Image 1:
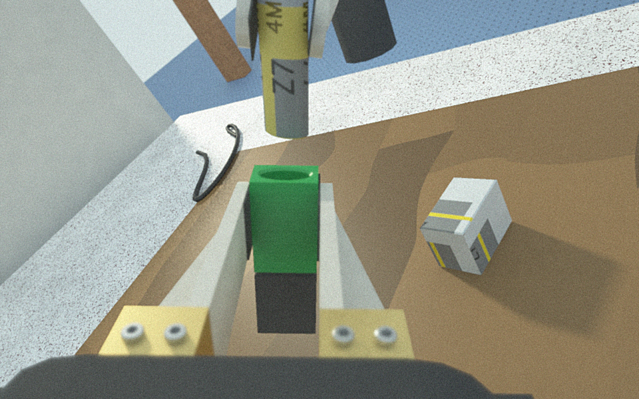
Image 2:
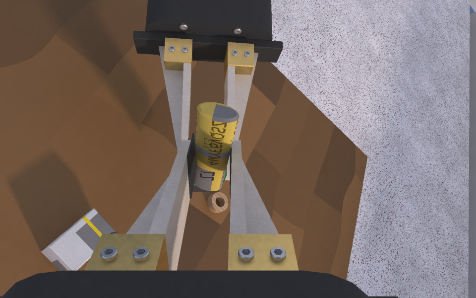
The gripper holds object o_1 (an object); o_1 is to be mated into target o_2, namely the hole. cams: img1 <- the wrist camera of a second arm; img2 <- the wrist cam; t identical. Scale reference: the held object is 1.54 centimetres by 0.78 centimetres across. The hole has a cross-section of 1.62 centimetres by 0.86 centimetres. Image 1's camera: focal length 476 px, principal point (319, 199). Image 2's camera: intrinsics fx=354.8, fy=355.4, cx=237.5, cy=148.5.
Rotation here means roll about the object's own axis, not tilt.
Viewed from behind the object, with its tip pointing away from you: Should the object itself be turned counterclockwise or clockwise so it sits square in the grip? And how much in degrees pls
Counterclockwise, 12°
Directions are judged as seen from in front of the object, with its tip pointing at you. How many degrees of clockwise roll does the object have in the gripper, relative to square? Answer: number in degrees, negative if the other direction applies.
-12
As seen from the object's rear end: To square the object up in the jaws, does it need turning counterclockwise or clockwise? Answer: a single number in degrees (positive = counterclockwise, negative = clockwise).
12
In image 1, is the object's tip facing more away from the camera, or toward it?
Away
